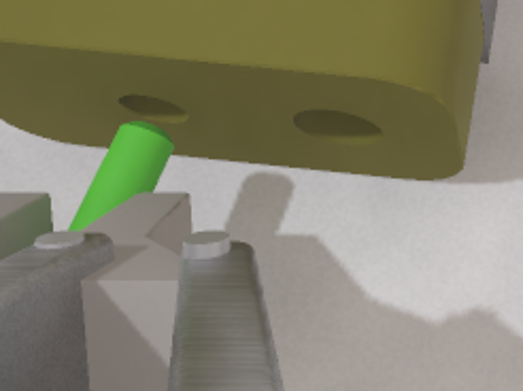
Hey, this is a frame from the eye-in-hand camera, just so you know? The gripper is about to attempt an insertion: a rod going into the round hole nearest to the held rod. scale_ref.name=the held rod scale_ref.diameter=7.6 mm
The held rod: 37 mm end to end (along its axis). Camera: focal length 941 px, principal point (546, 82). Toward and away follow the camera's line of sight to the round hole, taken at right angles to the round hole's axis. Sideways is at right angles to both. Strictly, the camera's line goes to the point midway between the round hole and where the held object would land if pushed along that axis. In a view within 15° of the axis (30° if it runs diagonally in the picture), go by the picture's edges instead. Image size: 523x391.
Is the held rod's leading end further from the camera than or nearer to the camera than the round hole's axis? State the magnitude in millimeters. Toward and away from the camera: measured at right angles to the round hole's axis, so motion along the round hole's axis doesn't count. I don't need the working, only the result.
Nearer, 4 mm
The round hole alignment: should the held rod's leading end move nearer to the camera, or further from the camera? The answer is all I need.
Further
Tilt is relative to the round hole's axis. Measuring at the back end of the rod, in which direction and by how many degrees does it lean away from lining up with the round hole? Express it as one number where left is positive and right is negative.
+8°
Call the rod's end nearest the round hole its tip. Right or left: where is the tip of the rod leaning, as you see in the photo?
right
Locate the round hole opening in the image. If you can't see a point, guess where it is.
(153, 109)
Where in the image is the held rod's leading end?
(151, 129)
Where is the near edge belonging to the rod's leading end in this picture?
(152, 124)
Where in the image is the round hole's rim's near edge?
(157, 98)
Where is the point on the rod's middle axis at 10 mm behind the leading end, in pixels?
(119, 195)
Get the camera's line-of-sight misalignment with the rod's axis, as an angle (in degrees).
75°
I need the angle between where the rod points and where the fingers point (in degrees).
56°
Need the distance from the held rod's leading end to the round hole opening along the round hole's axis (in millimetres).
4 mm
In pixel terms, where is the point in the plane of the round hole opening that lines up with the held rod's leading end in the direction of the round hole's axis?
(159, 101)
